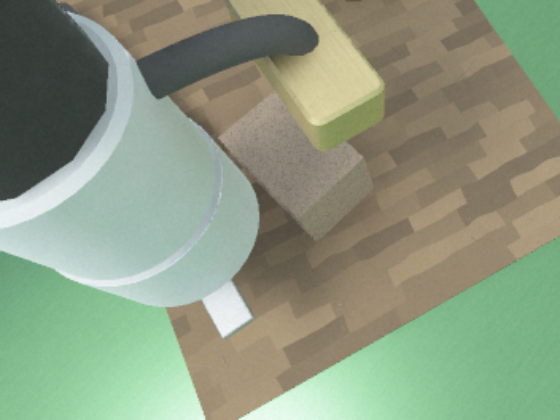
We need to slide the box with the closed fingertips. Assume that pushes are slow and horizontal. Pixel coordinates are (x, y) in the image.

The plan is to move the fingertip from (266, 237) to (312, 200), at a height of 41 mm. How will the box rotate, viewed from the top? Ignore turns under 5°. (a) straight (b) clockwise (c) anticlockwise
c
